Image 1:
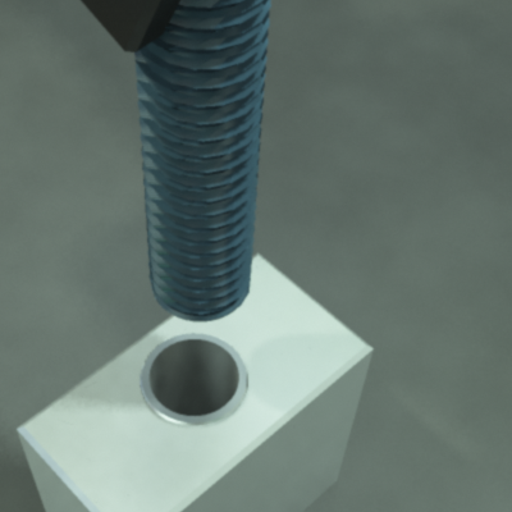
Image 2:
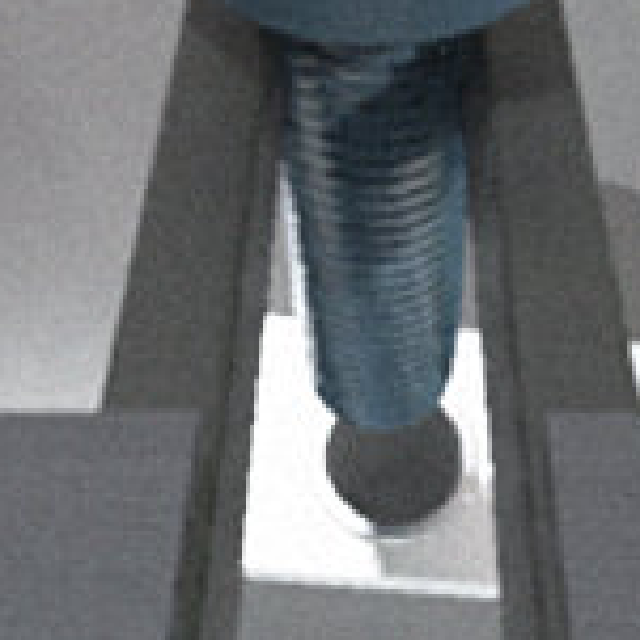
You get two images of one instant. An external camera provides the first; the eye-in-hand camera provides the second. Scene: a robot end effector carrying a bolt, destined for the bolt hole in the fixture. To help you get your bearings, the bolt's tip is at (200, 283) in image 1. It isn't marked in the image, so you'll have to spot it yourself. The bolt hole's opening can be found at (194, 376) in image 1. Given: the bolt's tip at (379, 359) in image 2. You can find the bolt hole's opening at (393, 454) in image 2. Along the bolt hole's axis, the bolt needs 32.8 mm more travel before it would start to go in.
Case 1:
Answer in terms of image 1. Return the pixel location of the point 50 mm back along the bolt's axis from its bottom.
(200, 84)

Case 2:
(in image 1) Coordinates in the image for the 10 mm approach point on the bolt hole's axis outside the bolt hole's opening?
(193, 352)

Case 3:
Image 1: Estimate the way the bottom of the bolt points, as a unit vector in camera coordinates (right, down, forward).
[-0.02, 0.57, 0.82]

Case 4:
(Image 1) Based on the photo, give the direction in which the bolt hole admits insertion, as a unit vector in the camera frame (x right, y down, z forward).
[-0.01, 0.57, 0.82]

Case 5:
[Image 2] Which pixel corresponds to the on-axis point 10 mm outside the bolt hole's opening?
(393, 428)

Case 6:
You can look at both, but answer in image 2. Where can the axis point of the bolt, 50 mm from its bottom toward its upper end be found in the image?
(377, 162)

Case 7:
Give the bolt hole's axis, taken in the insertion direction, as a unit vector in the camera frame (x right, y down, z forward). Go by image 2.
[-0.01, 0.61, 0.79]

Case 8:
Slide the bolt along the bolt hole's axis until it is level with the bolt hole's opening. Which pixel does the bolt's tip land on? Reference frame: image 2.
(378, 454)

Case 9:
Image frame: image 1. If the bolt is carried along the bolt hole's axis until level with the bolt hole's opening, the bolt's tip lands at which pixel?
(200, 371)

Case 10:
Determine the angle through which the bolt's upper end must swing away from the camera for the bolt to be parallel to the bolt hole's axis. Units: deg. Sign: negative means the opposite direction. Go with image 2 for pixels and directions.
0.0

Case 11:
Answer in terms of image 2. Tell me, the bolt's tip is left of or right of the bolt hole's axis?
left

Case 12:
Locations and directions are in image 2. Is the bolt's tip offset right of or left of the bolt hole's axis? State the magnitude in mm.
left, 2 mm

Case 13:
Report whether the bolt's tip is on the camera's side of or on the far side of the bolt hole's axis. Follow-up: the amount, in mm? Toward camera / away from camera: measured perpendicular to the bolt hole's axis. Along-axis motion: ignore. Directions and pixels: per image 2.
0 mm
